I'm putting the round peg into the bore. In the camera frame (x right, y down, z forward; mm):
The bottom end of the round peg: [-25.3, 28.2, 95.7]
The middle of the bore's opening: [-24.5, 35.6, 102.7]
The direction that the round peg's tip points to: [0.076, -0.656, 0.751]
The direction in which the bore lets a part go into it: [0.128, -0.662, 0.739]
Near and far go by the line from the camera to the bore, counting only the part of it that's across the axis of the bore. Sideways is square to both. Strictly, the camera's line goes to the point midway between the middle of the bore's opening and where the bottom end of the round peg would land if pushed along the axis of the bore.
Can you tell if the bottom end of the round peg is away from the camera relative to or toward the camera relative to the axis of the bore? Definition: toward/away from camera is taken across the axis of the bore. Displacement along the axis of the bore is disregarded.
toward
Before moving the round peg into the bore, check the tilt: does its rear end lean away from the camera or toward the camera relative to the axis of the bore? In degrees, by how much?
toward, 2°
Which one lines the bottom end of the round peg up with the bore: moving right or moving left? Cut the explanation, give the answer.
right
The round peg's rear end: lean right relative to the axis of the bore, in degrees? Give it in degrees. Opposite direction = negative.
3
